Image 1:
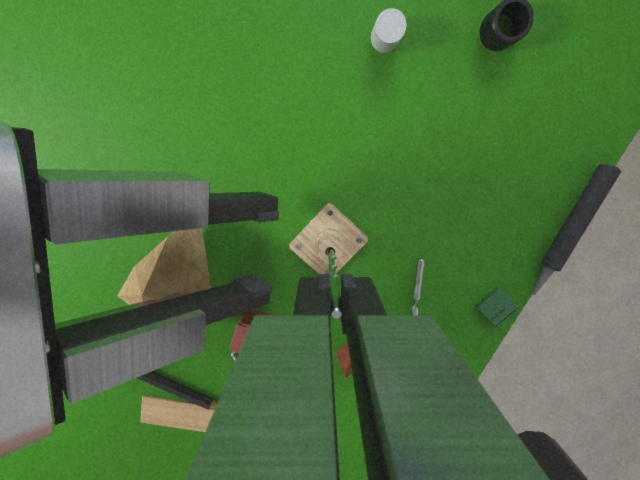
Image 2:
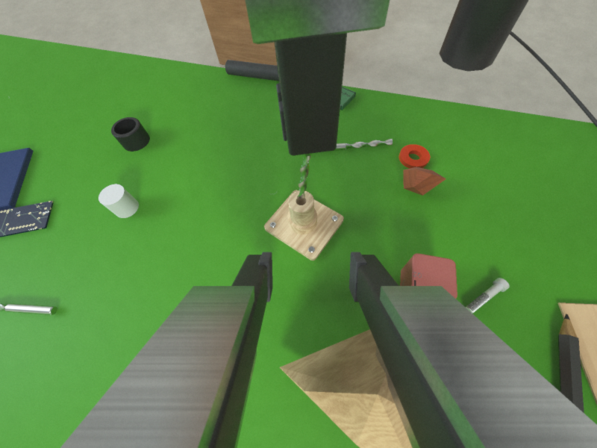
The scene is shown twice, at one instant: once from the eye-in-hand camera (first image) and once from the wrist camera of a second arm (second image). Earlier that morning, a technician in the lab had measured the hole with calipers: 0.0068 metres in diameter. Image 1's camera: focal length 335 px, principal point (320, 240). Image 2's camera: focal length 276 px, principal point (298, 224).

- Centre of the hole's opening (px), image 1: (330, 251)
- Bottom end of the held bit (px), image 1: (332, 253)
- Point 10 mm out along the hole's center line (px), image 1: (330, 256)
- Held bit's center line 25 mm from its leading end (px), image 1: (333, 269)
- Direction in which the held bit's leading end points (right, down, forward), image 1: [0.01, -0.34, 0.94]
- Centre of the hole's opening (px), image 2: (301, 200)
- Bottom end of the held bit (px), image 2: (301, 196)
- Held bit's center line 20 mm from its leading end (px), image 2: (303, 177)
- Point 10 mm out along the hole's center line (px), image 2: (300, 191)
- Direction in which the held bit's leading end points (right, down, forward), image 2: [-0.06, 0.48, 0.88]
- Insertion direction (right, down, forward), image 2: [0.05, 0.47, 0.88]
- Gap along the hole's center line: 0.003 m
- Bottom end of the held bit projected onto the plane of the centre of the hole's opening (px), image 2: (301, 199)
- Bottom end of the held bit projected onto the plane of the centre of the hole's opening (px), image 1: (331, 252)

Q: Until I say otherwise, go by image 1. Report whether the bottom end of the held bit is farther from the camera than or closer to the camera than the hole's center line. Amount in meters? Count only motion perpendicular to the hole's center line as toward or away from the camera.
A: 0.000 m

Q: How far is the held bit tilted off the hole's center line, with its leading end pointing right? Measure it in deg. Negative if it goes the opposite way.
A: 1.2

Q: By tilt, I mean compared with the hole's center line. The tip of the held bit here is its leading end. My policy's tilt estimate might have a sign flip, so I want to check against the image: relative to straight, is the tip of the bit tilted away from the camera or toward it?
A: The tip is tilted toward the camera.
